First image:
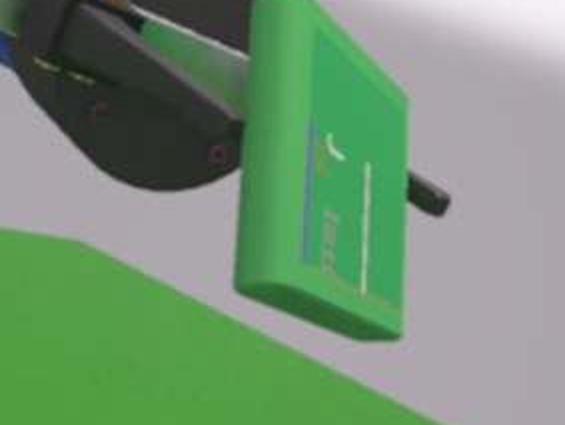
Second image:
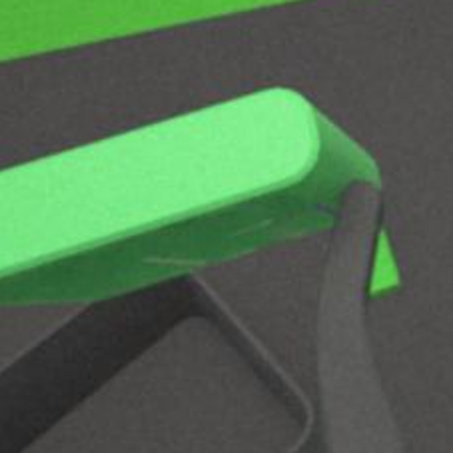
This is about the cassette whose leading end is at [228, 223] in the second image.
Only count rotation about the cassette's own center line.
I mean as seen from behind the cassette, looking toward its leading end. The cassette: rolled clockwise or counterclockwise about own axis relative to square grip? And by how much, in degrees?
Counterclockwise, 19.3 deg
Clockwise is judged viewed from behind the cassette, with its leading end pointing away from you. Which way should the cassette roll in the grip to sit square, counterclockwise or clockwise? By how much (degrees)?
Clockwise, 19.3 deg
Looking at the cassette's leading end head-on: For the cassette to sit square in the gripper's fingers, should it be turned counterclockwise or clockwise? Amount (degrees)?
Counterclockwise, 19.3 deg
